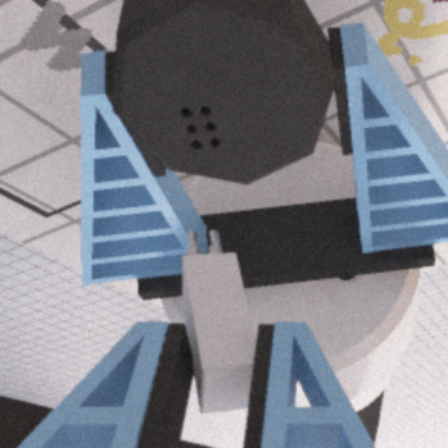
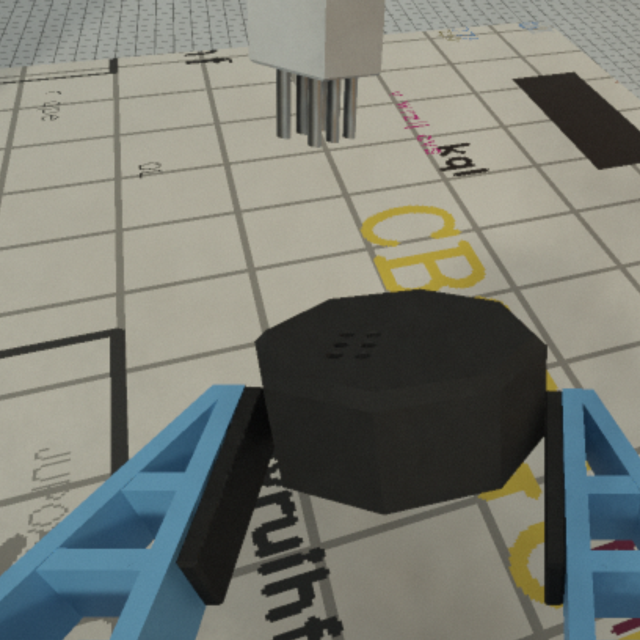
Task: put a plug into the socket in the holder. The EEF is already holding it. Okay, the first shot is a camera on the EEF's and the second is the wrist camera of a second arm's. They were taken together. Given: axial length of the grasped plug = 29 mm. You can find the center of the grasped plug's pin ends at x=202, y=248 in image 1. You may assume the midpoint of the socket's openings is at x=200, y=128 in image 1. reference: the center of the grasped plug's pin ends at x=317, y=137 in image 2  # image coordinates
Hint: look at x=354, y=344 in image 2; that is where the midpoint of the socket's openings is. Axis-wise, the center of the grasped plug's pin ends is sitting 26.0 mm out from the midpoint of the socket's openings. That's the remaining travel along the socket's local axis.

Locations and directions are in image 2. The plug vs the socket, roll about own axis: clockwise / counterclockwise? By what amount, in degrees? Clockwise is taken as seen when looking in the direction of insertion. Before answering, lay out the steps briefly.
Across its tip, its midline runs from x=298, y=132 to x=336, y=142
Matched to the socket, that would run from x=296, y=132 to x=338, y=141
So it's rolled about 16° clockwise
=> clockwise, 16°

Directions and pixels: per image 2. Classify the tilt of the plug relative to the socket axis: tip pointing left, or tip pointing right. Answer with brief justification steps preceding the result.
Tip at x=317, y=137
10 mm back along its center line: x=319, y=32
If it were straight, that would be at x=303, y=30
The difference has a component of 15.8 px right
At about 10.47 px/mm, that's 15.8 / 10.47 = 1.5 mm
Its rear end leans asin(1.5 / 10) = 9° that way, so its tip points left
=> left

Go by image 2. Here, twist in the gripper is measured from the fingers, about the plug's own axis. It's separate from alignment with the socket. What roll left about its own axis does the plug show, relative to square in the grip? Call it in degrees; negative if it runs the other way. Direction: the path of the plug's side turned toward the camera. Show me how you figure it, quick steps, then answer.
Across its tip, its midline runs from x=298, y=132 to x=336, y=142
Square in the fingers, that would run from x=296, y=132 to x=338, y=141
So it's rolled about 11° left
=> +11

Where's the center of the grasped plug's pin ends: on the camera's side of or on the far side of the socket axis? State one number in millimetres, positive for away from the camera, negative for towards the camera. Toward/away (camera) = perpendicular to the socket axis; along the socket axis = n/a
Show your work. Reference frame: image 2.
Image 2: tip at x=317, y=137, socket at x=354, y=344
Image 1: tip at x=202, y=248, socket at x=200, y=128
Let g be the gap along the axis, d the offset away from image 2's camera, and s the offset to the right in image 2
s ≈ -1.2 mm
In image 2 it looks 22.2 mm out along the axis: 0.92 g + 0.38 d = 22.2
In image 1 it looks 19.1 mm out along the axis: 0.59 g - 0.67 d - 0.45 s = 19.1
Solving: g = 26.1 mm, d = -4.7 mm
=> -4.7

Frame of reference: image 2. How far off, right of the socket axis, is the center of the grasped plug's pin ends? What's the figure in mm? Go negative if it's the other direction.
-1.2

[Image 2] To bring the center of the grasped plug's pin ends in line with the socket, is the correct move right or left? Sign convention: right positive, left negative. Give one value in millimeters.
+1.2
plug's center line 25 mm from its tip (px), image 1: x=225, y=369
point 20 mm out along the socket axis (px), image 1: x=195, y=201
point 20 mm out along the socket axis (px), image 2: x=335, y=186
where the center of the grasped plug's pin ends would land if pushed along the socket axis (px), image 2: x=346, y=359
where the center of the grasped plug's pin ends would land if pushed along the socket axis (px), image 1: x=208, y=150
